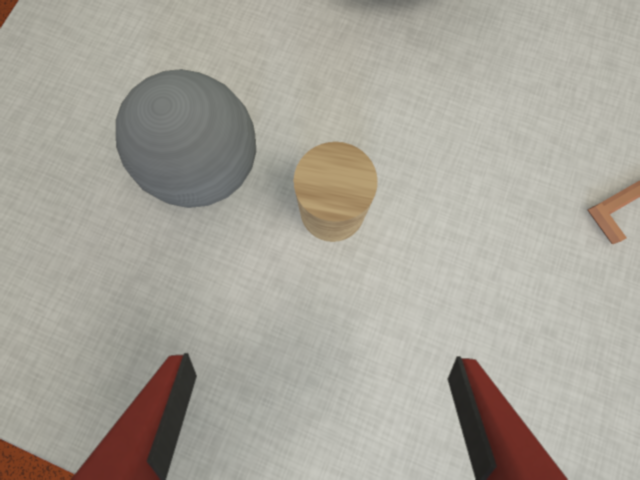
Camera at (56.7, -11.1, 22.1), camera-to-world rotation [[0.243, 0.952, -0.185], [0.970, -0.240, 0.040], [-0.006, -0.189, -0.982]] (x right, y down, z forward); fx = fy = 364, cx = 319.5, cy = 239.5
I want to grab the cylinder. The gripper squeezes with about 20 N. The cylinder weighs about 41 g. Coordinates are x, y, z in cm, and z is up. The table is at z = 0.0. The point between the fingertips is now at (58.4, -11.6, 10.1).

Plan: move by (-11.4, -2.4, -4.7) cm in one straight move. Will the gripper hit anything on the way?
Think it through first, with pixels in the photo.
Path of the gripper's tip: (321, 365) to (219, 131)
Height above the table: 10.1 cm to 5.4 cm
After 10.3 cm, a finger hits the ball at (148, 170).
Answer: Yes.

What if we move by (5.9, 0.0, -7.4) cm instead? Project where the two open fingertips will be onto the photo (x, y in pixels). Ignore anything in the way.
(268, 464) and (435, 467)

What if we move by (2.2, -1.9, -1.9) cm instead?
(171, 433) and (401, 436)
